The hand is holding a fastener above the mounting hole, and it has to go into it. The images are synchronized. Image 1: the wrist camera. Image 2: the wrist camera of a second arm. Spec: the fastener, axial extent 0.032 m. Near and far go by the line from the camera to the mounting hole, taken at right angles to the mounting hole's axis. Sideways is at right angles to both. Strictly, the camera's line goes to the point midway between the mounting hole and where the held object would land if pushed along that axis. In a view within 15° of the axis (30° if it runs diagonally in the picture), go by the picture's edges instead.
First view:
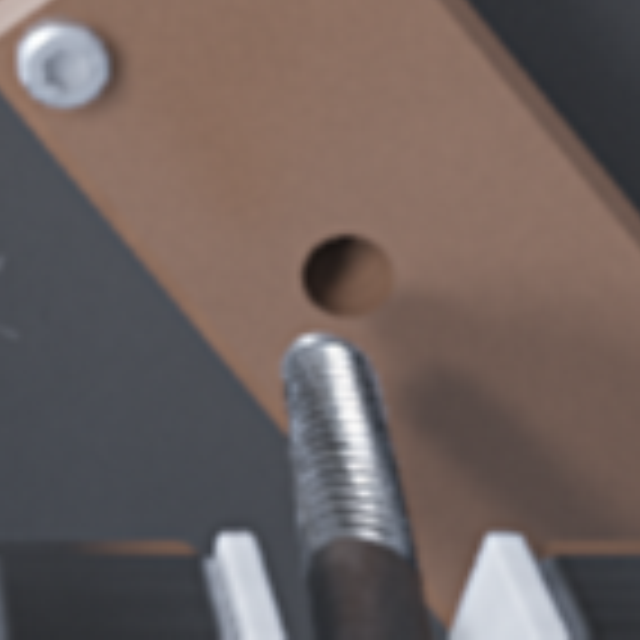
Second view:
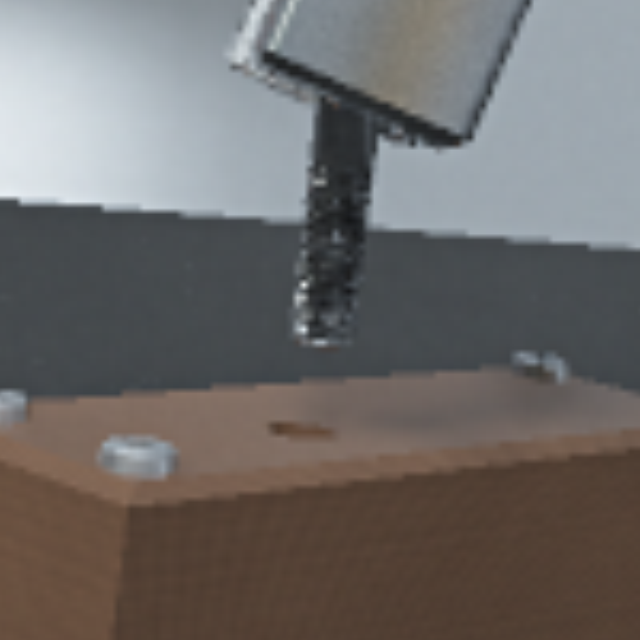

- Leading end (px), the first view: (329, 375)
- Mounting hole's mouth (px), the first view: (347, 276)
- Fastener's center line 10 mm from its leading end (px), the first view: (349, 493)
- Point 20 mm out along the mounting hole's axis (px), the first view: (470, 513)
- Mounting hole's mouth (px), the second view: (301, 431)
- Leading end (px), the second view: (322, 336)
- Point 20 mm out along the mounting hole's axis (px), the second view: (328, 214)
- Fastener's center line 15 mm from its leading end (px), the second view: (340, 177)
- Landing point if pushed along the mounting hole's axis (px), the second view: (308, 441)
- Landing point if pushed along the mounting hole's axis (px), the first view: (285, 276)

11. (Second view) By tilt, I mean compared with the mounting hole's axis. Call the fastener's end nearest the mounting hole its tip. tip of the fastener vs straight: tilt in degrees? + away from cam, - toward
+12°

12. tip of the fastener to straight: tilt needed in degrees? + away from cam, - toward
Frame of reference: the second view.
-12°

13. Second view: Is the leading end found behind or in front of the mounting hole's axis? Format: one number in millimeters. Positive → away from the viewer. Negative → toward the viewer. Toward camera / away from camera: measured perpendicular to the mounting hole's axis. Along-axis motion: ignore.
-4.3

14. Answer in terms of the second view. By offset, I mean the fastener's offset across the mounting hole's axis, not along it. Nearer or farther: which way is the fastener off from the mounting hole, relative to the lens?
Nearer
